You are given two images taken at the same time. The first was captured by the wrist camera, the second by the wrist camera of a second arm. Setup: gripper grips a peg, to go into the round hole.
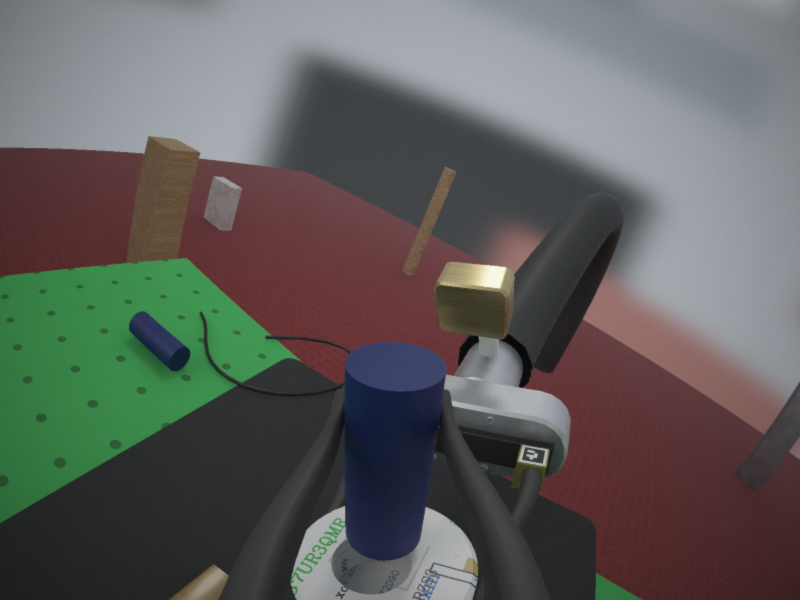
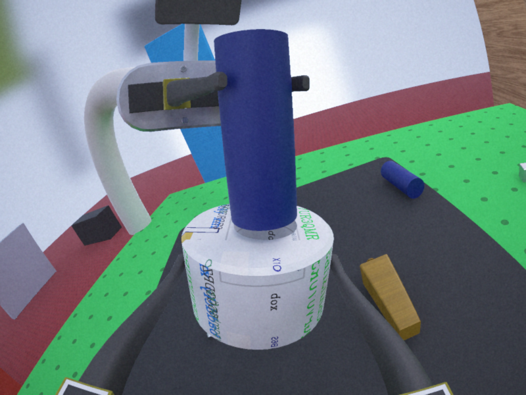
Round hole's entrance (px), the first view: (371, 562)
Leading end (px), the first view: (383, 530)
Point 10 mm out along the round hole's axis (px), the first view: (370, 547)
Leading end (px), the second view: (264, 215)
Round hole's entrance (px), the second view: (265, 224)
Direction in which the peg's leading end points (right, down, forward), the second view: [0.07, 0.93, 0.35]
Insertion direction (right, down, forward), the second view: [0.00, 0.94, 0.35]
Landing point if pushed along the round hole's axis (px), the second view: (264, 234)
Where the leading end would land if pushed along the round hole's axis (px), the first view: (383, 544)
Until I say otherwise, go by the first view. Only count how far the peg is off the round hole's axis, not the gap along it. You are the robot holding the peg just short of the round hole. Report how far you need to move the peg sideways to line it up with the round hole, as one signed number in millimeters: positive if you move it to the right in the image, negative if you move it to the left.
-5.3 mm
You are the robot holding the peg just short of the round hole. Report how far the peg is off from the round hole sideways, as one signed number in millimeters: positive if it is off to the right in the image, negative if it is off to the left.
+5.3 mm
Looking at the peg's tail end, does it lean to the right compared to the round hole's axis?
Yes
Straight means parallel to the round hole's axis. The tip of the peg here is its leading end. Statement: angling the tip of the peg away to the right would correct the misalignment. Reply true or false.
true
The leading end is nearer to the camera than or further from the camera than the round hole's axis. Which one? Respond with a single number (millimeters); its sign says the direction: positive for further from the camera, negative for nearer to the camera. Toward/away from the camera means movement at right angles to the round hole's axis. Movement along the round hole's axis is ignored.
8.8
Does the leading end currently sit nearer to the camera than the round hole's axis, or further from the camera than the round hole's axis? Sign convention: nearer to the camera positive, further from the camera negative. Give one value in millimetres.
-8.8
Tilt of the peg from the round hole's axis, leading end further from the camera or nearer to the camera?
Further
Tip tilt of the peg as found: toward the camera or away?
As found, the tip is tilted 2° away from the camera.
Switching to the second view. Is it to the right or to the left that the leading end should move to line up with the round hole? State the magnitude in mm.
0.6 mm right
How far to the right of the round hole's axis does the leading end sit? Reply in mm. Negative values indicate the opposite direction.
-0.6
